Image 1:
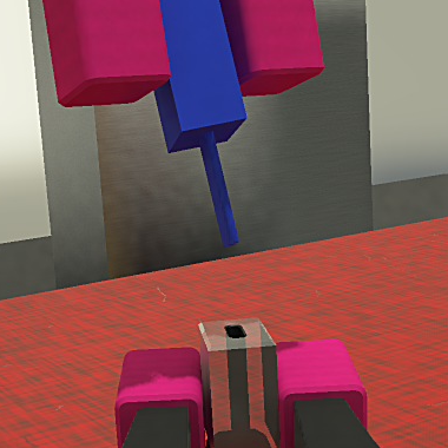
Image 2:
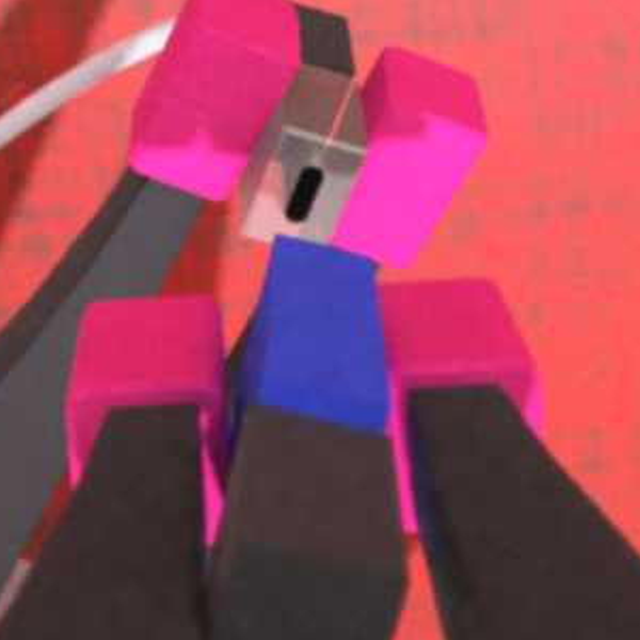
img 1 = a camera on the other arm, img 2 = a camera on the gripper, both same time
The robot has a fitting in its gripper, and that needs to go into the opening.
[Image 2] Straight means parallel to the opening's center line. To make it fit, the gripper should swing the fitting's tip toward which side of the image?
Left

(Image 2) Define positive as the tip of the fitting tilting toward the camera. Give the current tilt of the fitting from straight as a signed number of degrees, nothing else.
-17

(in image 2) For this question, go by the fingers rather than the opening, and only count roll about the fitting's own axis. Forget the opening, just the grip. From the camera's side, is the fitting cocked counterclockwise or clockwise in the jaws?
clockwise

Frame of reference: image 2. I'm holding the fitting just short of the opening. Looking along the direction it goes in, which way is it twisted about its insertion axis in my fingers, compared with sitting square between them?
Clockwise

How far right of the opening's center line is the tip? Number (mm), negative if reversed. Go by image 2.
-0.5
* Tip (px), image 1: x=231, y=244
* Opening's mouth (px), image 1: x=235, y=331
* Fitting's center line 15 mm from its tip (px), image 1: x=200, y=115
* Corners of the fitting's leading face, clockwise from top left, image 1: x=222, y=248, x=230, y=243, x=240, y=241, x=232, y=246
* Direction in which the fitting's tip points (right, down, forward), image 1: [0.23, 0.97, -0.06]
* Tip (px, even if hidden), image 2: x=304, y=273
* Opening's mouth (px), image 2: x=304, y=195
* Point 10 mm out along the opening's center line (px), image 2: x=309, y=259
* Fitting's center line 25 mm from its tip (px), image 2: x=303, y=379
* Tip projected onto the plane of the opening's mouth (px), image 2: x=299, y=206
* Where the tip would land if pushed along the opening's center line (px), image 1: x=236, y=333

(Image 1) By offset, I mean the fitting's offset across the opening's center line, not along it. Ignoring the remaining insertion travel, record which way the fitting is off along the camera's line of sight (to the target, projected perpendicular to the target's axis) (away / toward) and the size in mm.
Toward, 1.2 mm
